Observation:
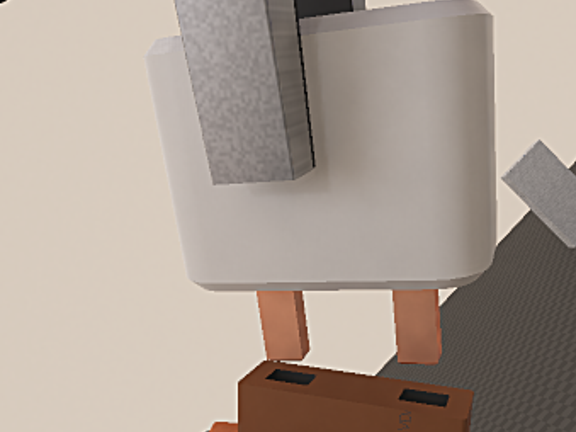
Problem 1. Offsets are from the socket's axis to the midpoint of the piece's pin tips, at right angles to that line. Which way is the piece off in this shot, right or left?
It's off to the left.
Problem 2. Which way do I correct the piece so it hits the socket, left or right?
right
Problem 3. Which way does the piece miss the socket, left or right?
left
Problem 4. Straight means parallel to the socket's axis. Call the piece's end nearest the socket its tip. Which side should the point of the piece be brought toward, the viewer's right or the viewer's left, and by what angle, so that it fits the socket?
The viewer's left, 8°
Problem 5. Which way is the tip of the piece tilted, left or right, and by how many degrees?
Right, 8 degrees
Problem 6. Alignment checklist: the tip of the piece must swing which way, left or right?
left
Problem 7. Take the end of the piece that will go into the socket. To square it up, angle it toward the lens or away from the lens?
Toward the lens
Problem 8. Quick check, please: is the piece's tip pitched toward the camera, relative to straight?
No
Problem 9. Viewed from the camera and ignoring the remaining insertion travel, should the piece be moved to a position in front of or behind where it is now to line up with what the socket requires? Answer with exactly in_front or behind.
in_front
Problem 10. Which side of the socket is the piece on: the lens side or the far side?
the far side
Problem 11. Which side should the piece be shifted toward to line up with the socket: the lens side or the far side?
the lens side
